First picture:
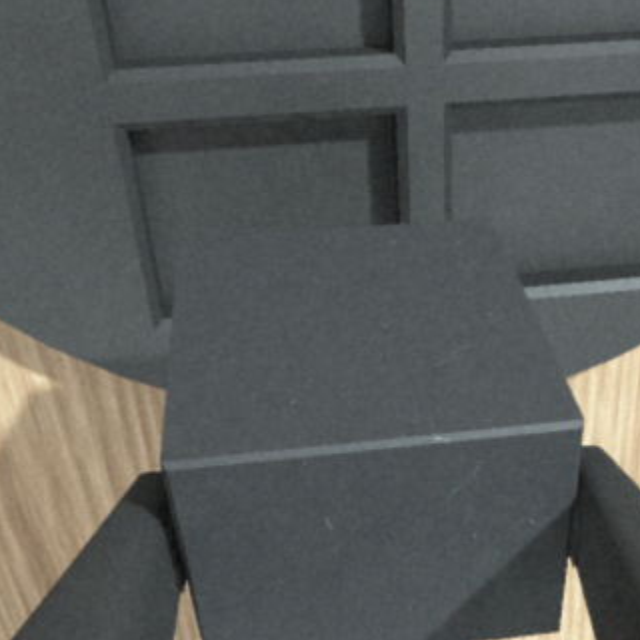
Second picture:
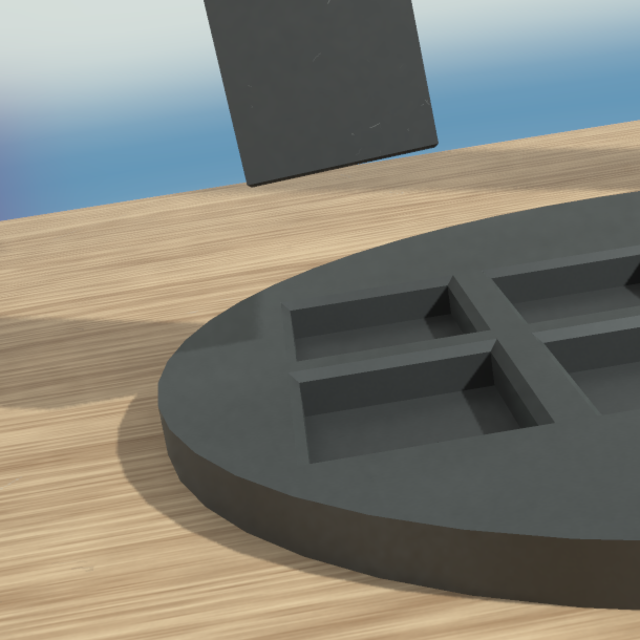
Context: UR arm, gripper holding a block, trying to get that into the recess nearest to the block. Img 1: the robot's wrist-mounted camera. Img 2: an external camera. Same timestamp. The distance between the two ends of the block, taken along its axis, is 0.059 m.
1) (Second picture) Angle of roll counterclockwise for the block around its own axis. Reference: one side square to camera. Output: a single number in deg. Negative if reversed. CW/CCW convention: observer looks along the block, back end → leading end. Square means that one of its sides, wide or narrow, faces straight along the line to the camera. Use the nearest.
2

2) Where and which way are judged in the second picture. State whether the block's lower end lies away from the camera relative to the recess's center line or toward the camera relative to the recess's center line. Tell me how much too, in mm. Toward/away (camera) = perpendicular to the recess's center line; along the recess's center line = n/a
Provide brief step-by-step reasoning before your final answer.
The second picture: leading end at (336, 152), recess at (377, 315)
The first picture: leading end at (344, 328), recess at (274, 224)
Let g be the gap along the axis, d the offset away from the second picture's camera, and s the offset to the right in the second picture
s ≈ -3.9 mm
In the second picture it looks 36.5 mm out along the axis: 0.97 g + 0.25 d = 36.5
In the first picture it looks 10.6 mm across the axis (right is positive): -1.0 d + 0.03 s = 10.6
Solving: g = 40.4 mm, d = -10.7 mm
Answer: Toward, 10.7 mm

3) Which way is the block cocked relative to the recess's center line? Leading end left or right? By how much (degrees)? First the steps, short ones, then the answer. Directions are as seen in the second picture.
Leading end at (336, 152)
30 mm back along its center line: (306, 13)
If it were straight, that would be at (314, 12)
The difference has a component of 8.6 px left
At about 4.7 px/mm, that's 8.6 / 4.7 = 1.8 mm
Its back end leans asin(1.8 / 30) = 3° that way, so its leading end points right
Answer: Right, 3°
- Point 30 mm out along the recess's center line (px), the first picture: (280, 286)
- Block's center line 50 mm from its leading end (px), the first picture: (376, 513)
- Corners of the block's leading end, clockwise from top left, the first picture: (184, 242), (484, 219), (478, 401), (217, 427)
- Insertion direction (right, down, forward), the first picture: [-0.16, -0.58, 0.80]
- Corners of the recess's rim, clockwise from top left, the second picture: (288, 303), (446, 277), (480, 329), (295, 359)
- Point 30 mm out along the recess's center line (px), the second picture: (358, 189)
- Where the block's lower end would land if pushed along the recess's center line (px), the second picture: (362, 329)
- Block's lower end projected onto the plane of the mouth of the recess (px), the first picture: (326, 240)
